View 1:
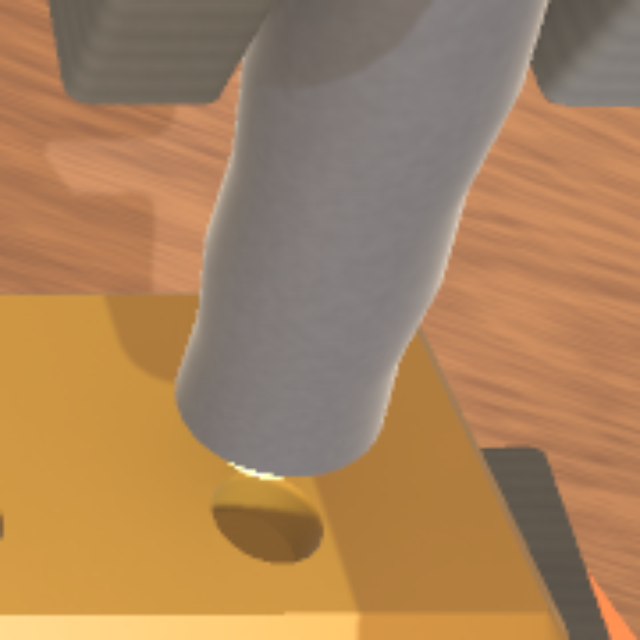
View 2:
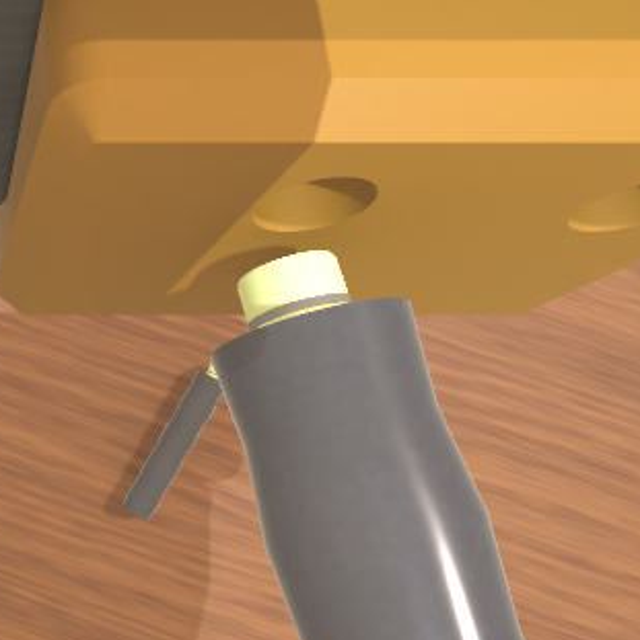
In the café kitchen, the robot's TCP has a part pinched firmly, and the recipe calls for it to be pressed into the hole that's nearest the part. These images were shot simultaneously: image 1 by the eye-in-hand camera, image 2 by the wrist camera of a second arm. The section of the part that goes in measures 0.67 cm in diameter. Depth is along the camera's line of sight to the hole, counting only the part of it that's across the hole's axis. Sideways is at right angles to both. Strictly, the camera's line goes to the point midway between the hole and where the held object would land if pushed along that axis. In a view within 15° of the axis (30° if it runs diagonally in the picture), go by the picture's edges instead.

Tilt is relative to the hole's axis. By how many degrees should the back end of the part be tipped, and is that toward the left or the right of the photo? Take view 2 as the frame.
8°, toward the left.
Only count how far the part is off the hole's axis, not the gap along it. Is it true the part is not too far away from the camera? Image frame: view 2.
No
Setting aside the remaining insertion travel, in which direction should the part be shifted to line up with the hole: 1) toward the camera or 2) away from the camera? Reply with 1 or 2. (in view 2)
1
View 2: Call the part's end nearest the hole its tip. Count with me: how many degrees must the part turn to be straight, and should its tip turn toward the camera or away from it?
5 degrees, away from the camera.
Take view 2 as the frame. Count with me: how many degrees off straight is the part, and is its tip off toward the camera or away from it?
5 degrees, toward the camera.
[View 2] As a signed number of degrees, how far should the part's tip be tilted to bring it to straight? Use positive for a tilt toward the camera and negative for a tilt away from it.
-5°
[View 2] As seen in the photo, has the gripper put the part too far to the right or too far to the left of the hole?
It has put it too far to the left.
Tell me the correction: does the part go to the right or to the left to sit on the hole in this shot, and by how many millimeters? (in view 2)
To the right, 2.4 millimeters
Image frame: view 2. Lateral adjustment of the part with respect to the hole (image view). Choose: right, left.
Right
